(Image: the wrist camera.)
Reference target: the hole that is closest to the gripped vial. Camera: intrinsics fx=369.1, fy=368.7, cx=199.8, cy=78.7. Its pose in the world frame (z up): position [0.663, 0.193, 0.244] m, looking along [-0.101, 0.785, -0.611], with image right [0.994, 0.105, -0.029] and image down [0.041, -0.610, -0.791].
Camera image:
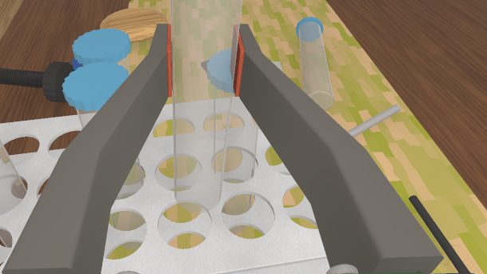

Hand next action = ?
Tilt the gripped vial's top 3° to the left, pivoting on its leading end. Move the gripped vial 7.8 mm to the left and 8.1 mm toward the viewer. Then guide it straight in.
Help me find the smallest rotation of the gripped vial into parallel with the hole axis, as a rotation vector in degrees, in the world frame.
[1, -3, 0]
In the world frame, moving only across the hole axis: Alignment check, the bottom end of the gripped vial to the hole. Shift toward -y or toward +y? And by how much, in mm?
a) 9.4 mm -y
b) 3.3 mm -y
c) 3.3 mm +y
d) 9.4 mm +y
a
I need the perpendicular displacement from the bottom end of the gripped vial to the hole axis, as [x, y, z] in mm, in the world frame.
[-6.2, -9.4, 0.0]
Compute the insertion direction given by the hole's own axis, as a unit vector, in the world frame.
[0.00, 0.00, -1.00]
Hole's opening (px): (184, 222)
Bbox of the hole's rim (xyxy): [157, 199, 211, 249]
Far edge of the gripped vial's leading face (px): (196, 176)
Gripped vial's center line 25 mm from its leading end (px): (199, 160)
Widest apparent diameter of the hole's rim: 54 px
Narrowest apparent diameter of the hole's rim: 49 px
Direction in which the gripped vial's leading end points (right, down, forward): [-0.03, 0.79, 0.61]
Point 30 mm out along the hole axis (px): (181, 186)
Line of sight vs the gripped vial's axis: 36°
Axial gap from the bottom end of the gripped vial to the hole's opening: 12.4 mm
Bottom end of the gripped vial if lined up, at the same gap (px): (183, 208)
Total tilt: 3°
